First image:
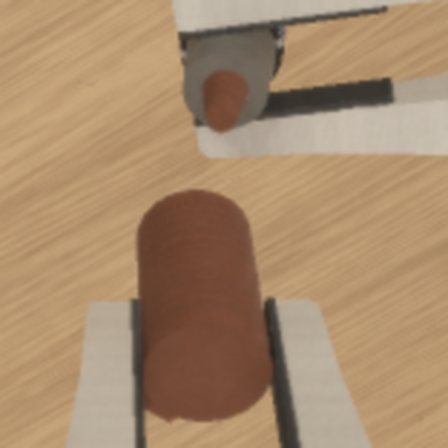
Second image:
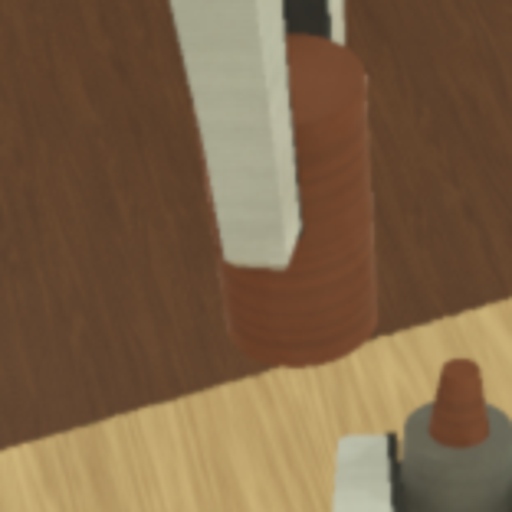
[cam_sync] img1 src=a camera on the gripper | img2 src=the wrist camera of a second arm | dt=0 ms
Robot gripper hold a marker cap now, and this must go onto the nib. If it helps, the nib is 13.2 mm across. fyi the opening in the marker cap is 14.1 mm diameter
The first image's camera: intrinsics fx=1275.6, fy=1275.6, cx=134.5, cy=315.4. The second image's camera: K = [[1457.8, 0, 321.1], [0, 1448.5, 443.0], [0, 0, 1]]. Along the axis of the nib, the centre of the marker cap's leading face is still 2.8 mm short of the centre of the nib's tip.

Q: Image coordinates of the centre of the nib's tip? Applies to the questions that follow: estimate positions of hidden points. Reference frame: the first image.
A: (220, 120)
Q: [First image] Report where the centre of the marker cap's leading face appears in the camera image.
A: (193, 236)
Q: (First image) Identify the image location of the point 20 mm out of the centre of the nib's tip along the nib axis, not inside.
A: (208, 202)
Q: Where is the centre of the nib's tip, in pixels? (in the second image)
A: (461, 368)
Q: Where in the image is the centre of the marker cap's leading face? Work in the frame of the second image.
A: (302, 318)
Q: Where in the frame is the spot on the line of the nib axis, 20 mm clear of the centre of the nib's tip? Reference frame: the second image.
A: (466, 195)
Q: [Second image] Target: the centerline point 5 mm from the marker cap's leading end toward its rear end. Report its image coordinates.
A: (298, 282)
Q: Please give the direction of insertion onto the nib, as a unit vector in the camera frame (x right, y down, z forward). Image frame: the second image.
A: [0.03, 0.80, 0.60]
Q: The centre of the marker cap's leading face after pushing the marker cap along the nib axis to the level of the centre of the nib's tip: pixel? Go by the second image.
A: (303, 340)
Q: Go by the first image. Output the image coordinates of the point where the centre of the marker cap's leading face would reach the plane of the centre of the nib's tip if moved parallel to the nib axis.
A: (195, 225)
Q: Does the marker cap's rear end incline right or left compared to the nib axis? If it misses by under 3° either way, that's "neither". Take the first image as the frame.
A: Right
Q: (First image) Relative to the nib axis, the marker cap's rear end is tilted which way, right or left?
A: Right
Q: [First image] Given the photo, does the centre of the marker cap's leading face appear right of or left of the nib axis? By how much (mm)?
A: Left, 1 mm
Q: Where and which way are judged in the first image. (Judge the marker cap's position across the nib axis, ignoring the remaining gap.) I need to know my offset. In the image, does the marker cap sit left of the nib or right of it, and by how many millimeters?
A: Left of it, 1 mm
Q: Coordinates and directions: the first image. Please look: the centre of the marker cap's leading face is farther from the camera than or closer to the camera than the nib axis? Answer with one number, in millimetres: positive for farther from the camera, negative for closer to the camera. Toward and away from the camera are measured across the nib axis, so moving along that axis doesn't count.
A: 17
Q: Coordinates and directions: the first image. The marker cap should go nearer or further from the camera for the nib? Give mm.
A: Nearer, 17 mm.
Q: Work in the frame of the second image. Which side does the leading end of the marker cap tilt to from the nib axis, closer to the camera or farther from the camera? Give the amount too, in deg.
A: Farther, 8°
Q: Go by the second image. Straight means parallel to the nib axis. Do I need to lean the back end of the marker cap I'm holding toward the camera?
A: No.
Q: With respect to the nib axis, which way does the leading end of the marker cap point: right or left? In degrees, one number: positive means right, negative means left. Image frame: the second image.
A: 2
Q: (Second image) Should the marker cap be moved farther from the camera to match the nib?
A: No
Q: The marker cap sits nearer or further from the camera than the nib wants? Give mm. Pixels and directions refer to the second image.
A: Further, 6 mm.
